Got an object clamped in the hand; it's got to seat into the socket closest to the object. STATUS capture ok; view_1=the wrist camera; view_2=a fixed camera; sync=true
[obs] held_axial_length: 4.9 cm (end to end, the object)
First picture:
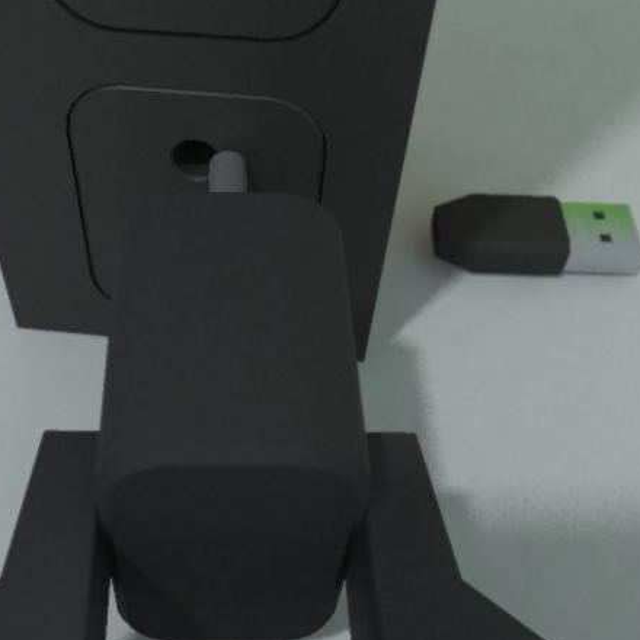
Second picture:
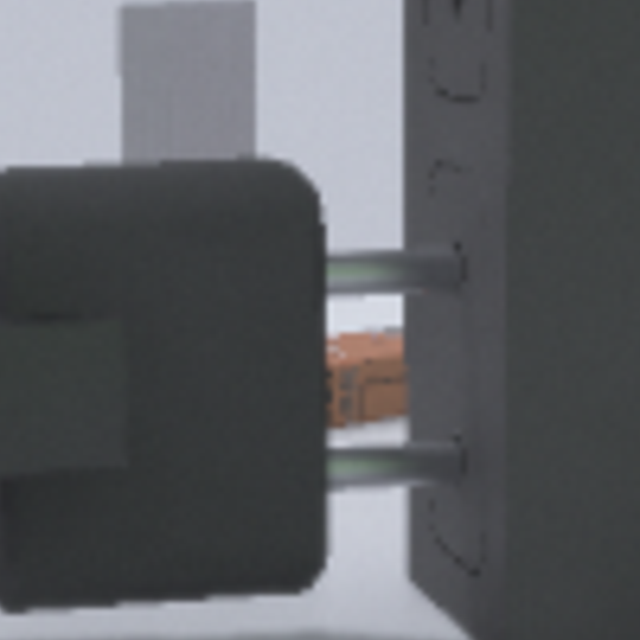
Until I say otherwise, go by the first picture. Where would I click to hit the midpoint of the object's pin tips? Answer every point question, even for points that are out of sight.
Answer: [226, 220]

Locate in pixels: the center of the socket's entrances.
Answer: [197, 219]

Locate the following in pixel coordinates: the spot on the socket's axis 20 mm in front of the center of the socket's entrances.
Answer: [172, 335]

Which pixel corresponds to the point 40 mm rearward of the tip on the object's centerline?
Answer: [228, 491]

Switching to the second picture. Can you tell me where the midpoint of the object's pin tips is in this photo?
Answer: [459, 365]

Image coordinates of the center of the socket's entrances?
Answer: [456, 366]

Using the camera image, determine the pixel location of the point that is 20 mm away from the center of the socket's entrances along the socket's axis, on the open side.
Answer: [257, 372]

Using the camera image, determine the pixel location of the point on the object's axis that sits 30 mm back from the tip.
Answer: [164, 382]

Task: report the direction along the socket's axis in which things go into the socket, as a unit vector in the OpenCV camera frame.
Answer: [0.99, -0.05, 0.13]

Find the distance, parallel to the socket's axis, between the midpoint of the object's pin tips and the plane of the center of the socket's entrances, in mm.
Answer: 0.4 mm

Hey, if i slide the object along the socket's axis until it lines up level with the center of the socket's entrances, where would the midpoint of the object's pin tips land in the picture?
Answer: [463, 365]

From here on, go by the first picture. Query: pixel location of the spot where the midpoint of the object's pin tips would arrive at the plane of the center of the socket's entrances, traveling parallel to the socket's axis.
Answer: [226, 218]

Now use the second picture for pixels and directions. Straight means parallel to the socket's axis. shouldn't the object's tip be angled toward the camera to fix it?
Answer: yes

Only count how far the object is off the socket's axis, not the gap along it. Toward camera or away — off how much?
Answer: 3.9 mm toward the camera.

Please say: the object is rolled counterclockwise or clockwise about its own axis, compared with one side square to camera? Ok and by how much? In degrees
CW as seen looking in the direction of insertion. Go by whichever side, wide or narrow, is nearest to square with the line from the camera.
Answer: Clockwise, 8 deg

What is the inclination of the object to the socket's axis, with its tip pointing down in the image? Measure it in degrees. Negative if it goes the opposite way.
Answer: -1

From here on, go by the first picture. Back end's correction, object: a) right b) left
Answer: b

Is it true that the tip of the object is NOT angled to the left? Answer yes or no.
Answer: no
